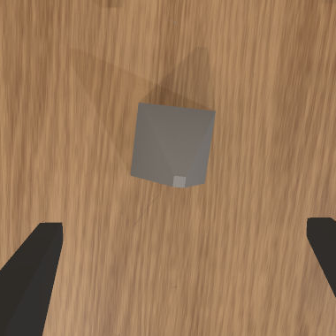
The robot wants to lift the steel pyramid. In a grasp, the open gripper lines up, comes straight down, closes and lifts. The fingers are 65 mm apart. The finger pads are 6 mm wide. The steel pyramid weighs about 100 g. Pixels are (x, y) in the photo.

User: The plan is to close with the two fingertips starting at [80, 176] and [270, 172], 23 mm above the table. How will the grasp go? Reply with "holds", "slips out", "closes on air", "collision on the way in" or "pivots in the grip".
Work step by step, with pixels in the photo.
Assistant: Way in: clear.
The fingers overlap it by 17 mm from their tips.
Width at the pads: 14 mm
Once gripped, the pads press on it about 20° from head-on.
Weight: about 100 g
Center of mass: [174, 153], 4 mm horizontally from the middle of where it's gripped
The pads can hold that.
Answer: holds
